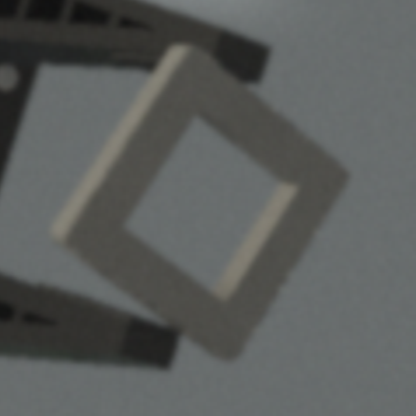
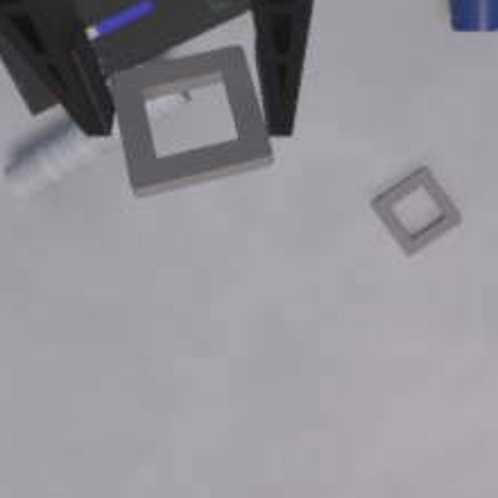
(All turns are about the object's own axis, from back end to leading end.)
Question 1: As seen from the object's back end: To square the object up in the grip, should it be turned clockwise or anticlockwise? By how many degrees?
clockwise, 17 degrees
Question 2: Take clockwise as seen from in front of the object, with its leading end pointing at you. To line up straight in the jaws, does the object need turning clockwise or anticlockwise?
anticlockwise
